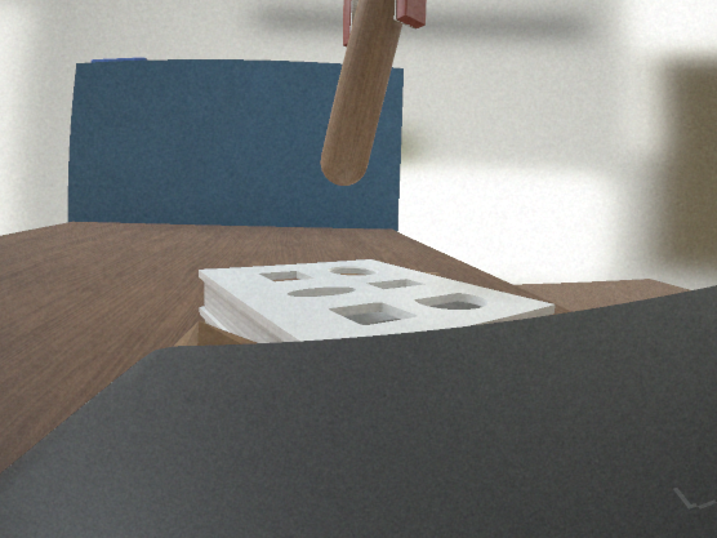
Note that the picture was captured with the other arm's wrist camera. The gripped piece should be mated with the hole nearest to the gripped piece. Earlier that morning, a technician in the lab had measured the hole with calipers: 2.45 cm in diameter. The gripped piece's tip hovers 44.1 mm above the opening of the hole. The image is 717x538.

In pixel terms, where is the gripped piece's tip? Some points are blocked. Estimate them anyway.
(339, 184)
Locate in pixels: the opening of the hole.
(353, 270)
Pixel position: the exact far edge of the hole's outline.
(352, 266)
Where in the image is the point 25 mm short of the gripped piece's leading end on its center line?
(350, 135)
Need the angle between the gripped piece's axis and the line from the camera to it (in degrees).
78.4
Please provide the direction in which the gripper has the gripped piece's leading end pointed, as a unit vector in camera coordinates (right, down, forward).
[-0.24, 0.94, 0.25]
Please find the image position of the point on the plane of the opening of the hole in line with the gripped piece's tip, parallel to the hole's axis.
(336, 272)
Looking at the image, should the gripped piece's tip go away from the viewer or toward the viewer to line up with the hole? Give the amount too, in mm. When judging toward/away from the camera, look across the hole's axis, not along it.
Hard to tell from this view: probably between 1.0 mm away and 17.0 mm away. I'd look again from closer, or from another side.
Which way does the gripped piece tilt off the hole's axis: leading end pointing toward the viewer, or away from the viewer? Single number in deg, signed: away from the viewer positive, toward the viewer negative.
11.8
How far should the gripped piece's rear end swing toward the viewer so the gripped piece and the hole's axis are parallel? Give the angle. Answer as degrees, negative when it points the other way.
-11.8
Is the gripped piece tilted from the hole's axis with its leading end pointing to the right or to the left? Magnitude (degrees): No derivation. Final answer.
10.9 degrees left
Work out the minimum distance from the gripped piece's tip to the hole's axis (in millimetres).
10.5
